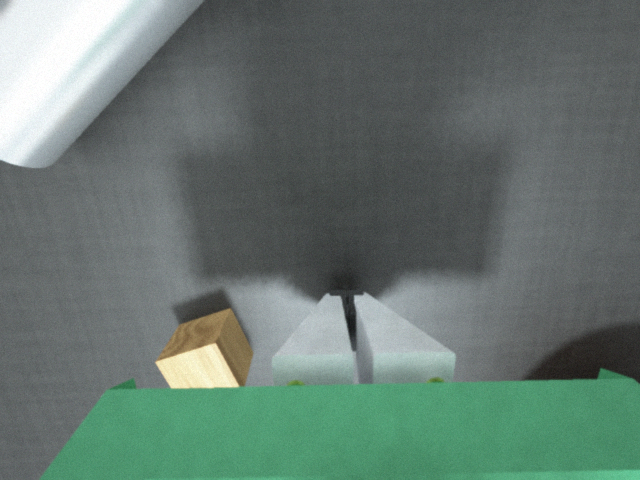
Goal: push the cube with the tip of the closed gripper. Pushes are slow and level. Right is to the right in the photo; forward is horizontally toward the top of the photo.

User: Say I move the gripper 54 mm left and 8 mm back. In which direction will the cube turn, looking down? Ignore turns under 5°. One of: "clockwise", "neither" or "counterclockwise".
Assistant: counterclockwise

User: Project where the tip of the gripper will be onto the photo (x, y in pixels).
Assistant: (223, 322)

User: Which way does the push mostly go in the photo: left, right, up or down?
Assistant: left

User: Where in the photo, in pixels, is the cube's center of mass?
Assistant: (209, 357)

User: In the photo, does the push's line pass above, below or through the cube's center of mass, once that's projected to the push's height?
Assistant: Above it
